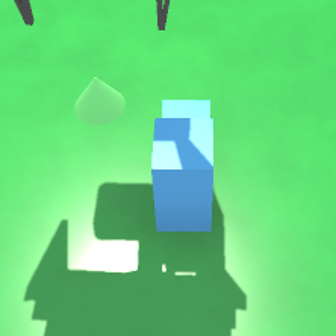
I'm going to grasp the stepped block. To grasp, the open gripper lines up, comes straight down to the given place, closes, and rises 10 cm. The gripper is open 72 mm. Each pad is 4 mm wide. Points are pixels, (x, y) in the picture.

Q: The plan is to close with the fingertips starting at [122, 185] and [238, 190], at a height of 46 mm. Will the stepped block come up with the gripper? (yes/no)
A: yes
